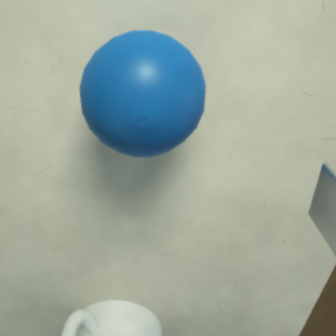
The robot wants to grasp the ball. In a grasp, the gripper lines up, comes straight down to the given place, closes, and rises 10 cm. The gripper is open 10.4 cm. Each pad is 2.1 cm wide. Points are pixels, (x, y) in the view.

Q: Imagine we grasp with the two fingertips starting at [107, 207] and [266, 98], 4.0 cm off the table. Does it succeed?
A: No
